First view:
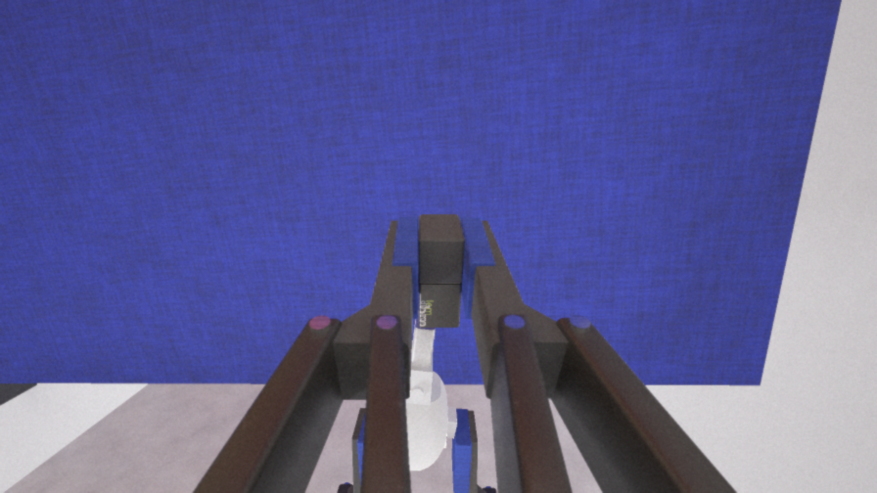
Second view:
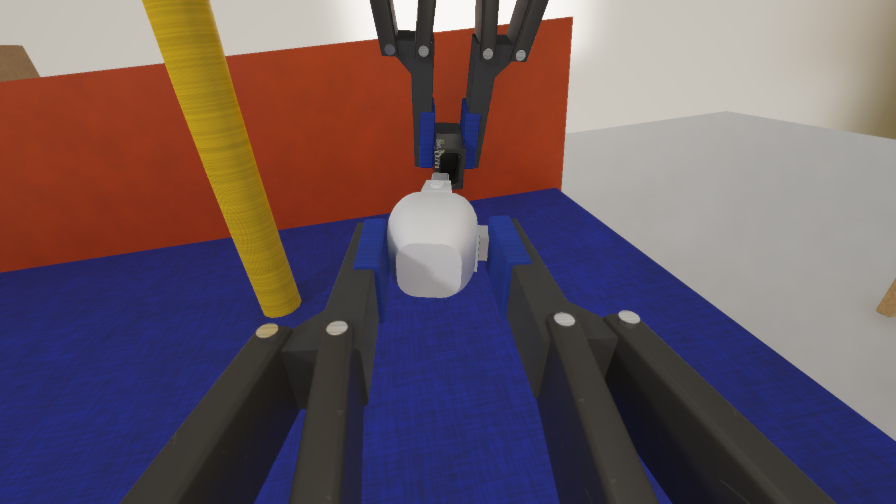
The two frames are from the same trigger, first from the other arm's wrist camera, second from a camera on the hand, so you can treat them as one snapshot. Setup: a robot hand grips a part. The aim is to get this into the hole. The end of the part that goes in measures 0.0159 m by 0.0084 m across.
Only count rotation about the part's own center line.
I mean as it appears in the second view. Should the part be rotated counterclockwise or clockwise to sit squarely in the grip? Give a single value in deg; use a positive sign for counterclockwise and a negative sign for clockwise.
0.4
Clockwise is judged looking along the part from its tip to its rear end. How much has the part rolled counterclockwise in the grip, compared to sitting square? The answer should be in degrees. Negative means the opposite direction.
0.4
